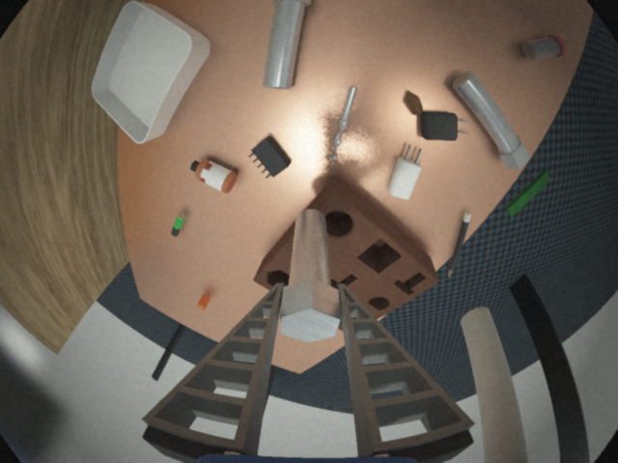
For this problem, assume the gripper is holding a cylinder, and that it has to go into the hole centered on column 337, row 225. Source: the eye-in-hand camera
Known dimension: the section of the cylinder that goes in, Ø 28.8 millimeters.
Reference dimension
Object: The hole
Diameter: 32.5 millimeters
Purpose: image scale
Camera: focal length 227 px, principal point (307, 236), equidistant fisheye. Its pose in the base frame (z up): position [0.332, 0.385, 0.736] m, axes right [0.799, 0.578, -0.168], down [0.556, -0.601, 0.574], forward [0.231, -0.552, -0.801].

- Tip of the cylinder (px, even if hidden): (310, 221)
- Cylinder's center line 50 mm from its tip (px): (310, 253)
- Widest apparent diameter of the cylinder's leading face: 25 px
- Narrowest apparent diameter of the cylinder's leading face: 22 px
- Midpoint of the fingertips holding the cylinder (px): (310, 286)
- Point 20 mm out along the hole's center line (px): (336, 236)
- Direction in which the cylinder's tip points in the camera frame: [0.02, -0.58, 0.82]
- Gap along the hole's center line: 14.9 mm
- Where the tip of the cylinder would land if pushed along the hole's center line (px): (313, 213)
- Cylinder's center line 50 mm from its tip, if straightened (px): (300, 253)
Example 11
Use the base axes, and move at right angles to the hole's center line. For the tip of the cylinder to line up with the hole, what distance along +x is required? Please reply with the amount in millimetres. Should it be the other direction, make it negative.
27.9
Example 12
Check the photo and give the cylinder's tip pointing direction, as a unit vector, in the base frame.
[-0.12, -0.09, -0.99]
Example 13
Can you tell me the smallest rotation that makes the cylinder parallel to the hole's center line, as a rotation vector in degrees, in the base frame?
[5, -7, 0]
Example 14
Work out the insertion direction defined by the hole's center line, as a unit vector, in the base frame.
[0.00, 0.00, -1.00]
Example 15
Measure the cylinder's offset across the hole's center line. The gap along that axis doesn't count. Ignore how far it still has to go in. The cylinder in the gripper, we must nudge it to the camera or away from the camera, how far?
Away from the camera, 7.8 mm.
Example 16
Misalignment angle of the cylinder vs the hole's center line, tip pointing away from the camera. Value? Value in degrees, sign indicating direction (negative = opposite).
1
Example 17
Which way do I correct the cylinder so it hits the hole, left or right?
right
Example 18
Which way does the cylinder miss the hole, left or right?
left
